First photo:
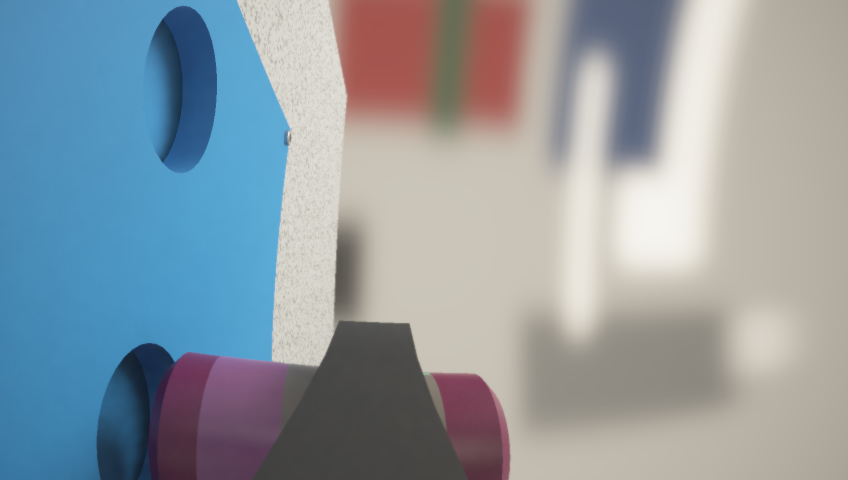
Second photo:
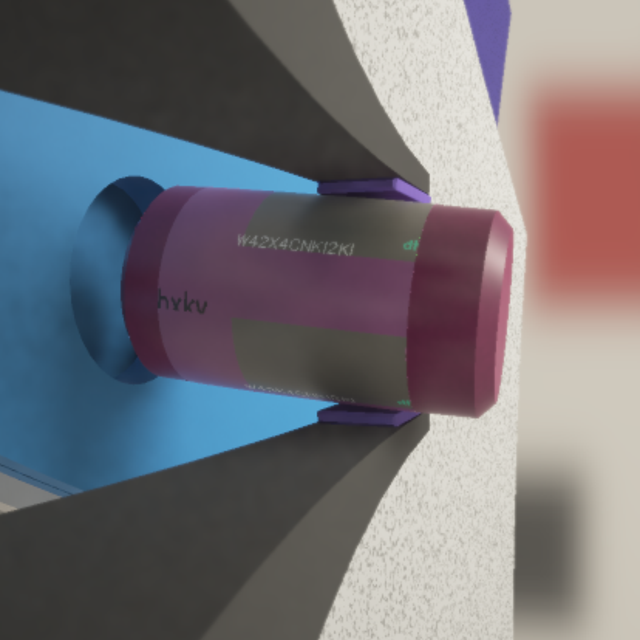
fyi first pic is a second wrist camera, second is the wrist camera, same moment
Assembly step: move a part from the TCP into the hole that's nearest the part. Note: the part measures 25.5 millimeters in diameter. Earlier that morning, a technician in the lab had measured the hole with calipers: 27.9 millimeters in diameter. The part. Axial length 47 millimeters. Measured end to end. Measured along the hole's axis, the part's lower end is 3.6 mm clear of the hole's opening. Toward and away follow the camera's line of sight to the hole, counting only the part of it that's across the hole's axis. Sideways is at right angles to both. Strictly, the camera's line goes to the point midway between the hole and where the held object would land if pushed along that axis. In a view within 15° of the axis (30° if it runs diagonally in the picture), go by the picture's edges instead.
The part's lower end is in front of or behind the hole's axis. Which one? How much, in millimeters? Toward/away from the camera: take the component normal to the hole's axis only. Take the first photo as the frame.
1.0 mm behind
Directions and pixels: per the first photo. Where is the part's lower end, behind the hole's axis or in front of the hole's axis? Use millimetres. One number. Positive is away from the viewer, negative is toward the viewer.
1.0
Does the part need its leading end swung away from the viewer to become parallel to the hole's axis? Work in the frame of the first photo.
Yes
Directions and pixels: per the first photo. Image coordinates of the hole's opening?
(149, 435)
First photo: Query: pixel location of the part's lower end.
(173, 433)
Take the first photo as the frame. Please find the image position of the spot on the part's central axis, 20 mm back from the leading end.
(304, 449)
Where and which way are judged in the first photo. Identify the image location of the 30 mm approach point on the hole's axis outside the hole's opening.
(347, 460)
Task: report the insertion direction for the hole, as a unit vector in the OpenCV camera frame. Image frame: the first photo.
[-1.00, -0.04, -0.08]
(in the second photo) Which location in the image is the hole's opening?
(139, 280)
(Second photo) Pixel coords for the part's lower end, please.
(164, 280)
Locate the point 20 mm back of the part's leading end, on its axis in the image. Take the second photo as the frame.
(294, 294)
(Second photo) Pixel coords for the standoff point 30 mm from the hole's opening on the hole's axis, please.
(328, 277)
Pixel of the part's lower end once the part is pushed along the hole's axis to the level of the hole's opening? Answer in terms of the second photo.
(145, 280)
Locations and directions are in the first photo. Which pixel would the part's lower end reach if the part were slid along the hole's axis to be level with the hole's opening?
(152, 429)
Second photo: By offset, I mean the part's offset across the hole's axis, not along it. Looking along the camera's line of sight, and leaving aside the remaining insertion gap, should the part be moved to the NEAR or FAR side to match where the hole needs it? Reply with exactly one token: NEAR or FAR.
NEAR
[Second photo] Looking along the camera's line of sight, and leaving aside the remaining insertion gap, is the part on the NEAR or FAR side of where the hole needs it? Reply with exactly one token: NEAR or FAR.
FAR
